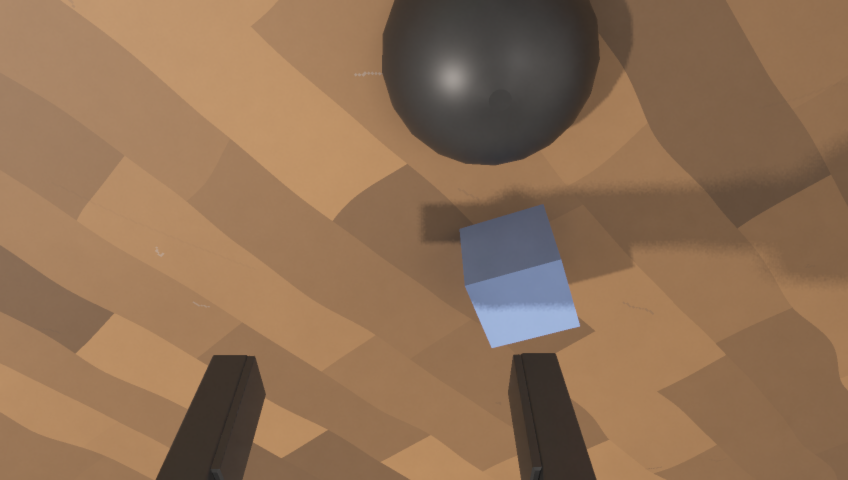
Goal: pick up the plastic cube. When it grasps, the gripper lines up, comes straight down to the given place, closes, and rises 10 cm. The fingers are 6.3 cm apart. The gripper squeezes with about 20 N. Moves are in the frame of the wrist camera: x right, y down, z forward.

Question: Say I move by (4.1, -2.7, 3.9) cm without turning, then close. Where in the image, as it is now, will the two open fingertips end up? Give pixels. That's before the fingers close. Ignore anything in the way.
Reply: (424, 262) and (618, 261)

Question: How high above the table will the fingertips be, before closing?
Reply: 1.7 cm

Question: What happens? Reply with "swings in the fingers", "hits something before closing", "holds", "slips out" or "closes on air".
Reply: holds

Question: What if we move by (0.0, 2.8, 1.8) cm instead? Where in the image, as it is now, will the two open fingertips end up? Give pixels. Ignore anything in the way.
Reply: (279, 458) and (500, 456)

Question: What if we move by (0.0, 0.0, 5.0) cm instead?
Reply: (304, 339) and (487, 338)
